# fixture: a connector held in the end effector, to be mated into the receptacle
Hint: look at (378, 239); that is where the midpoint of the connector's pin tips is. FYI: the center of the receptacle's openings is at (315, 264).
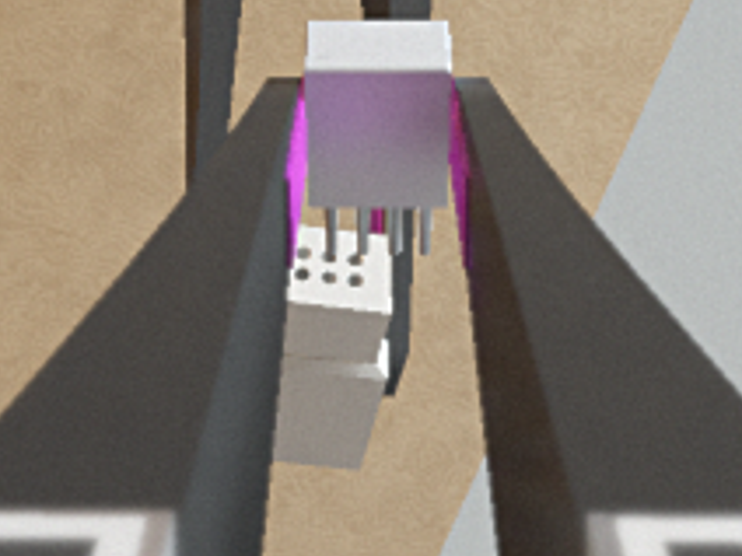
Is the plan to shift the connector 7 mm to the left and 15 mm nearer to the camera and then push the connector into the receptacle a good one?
No. That move goes the wrong way. Swing the connector's rear end 10.7° to the right and 2.4° further from the camera, pivoting on its tip. Move the connector 7 mm to the left and 15 mm further from the camera. Then guide it straight in.

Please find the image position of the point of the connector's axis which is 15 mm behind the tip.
(377, 143)

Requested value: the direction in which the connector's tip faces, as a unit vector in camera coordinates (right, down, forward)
[0.02, 0.83, 0.56]

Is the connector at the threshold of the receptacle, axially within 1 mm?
no

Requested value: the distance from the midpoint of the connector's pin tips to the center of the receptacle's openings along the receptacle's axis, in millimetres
23

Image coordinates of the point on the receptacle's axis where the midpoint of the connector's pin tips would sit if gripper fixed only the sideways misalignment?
(345, 138)

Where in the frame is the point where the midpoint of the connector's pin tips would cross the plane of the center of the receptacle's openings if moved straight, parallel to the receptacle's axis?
(343, 367)
